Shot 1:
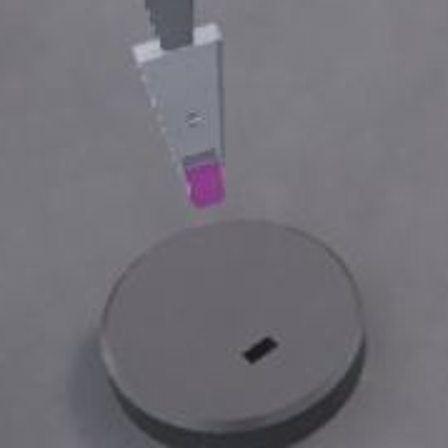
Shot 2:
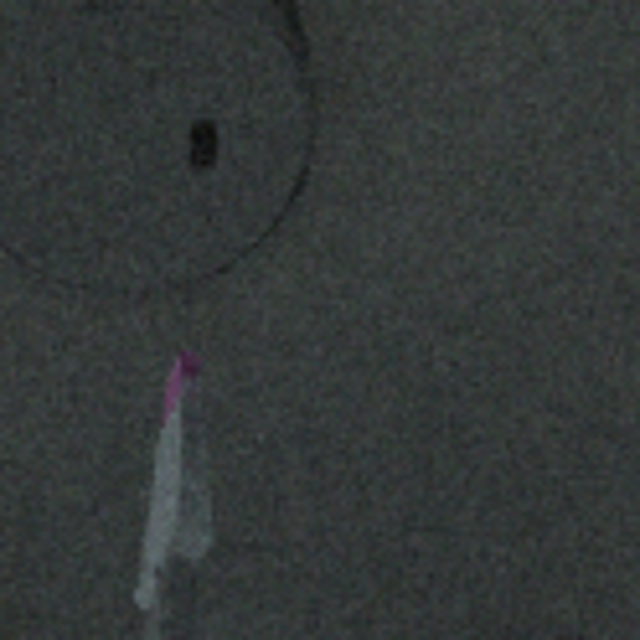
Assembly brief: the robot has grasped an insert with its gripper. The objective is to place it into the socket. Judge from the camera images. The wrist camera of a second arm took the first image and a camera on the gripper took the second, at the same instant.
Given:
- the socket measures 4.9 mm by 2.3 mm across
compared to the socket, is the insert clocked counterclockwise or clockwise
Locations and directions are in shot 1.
clockwise

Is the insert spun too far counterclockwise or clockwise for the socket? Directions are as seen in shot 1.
Clockwise

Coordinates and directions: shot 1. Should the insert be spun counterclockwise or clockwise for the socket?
Counterclockwise

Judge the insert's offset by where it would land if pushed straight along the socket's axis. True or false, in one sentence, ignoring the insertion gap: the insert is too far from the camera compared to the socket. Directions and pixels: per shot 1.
True, it is too far from the camera.

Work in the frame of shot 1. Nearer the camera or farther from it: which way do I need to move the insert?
Nearer the camera.

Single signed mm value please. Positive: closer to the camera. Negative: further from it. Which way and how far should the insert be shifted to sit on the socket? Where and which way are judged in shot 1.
2

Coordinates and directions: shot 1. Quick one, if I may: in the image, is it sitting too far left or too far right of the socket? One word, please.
left

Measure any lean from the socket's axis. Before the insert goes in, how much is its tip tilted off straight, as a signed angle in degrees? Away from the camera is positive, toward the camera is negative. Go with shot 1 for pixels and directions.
-4°
